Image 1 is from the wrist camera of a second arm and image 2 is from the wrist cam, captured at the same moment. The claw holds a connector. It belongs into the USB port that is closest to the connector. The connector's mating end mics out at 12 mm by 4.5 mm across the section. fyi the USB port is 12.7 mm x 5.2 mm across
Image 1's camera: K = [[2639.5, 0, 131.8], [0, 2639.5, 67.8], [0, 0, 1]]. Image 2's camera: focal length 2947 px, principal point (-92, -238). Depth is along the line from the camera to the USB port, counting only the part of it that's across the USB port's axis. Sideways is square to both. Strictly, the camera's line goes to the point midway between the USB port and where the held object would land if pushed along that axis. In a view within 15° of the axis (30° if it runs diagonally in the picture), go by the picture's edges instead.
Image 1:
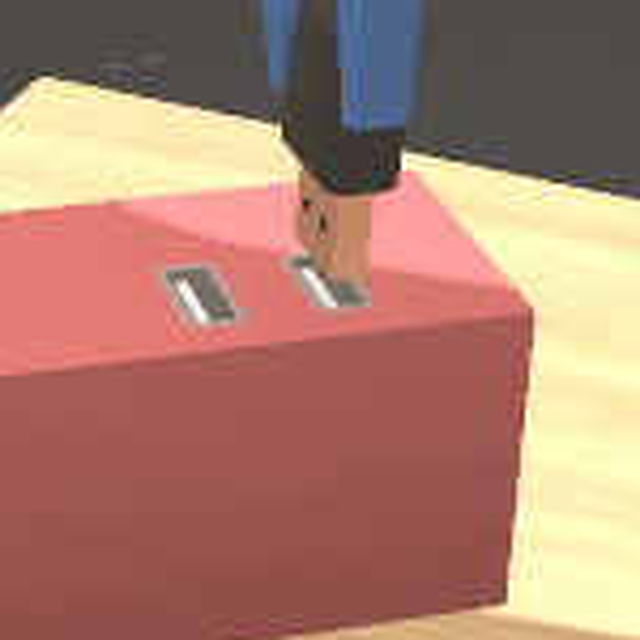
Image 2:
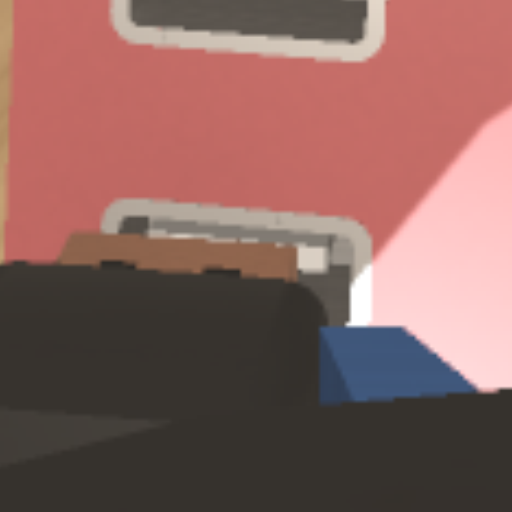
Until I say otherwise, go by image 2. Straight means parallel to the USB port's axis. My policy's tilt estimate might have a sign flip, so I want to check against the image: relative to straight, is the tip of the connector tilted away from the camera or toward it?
The tip is tilted toward the camera.
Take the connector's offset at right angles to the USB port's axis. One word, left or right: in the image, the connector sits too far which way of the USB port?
left
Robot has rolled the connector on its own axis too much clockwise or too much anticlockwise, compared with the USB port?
anticlockwise
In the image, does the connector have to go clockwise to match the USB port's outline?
Yes.
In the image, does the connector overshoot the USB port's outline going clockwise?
No.
